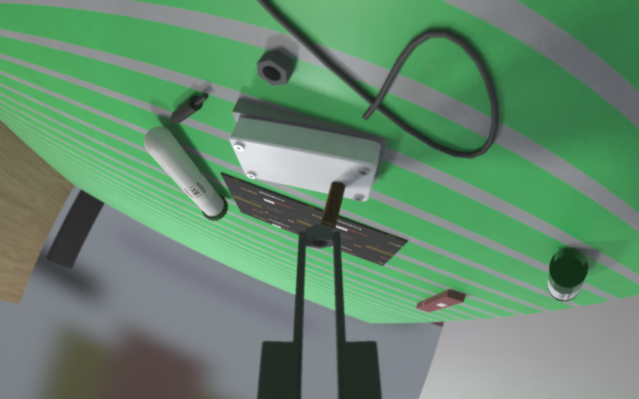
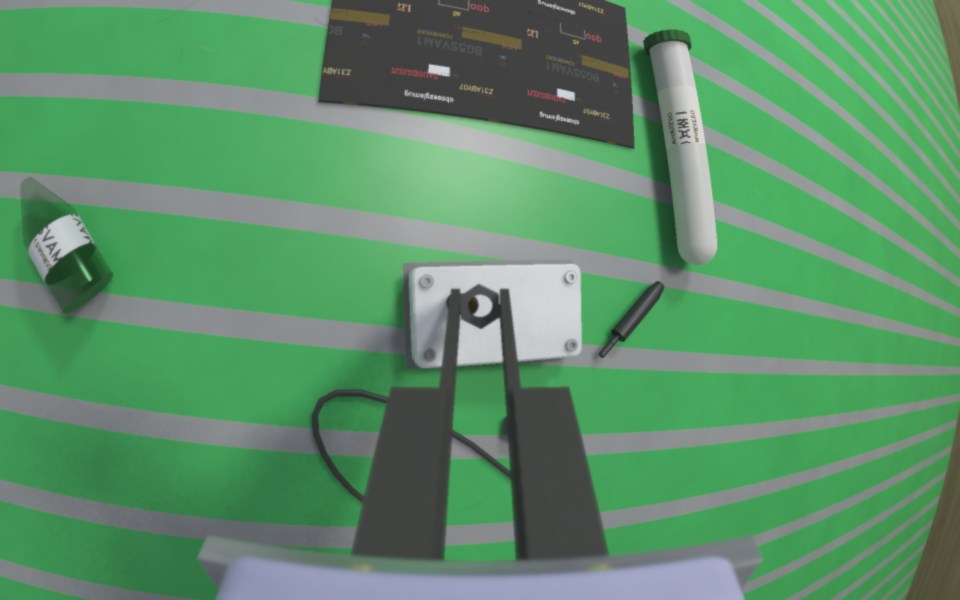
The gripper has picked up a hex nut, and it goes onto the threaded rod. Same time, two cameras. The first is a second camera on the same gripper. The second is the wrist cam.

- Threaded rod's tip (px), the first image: (327, 226)
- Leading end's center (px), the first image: (319, 230)
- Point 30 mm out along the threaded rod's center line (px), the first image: (312, 286)
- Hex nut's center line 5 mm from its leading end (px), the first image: (319, 239)
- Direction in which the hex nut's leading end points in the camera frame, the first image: [0.00, -0.87, 0.49]
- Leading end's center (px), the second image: (479, 304)
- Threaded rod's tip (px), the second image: (468, 305)
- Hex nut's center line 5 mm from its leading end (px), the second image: (479, 306)
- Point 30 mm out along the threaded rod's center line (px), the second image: (491, 310)
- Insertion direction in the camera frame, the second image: [-0.24, -0.04, 0.97]
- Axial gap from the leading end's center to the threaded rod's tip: 3.0 mm
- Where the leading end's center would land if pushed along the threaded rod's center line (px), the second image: (477, 304)
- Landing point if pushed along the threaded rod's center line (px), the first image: (321, 224)
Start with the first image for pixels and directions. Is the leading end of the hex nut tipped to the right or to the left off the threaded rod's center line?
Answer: Left
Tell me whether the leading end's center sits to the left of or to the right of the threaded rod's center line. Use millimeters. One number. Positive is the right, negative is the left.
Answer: -3.4
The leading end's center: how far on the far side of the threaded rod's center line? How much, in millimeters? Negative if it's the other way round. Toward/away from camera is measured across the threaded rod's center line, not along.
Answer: +0.5
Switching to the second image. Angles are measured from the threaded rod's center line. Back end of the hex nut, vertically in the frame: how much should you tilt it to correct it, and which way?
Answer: 5.1°, up
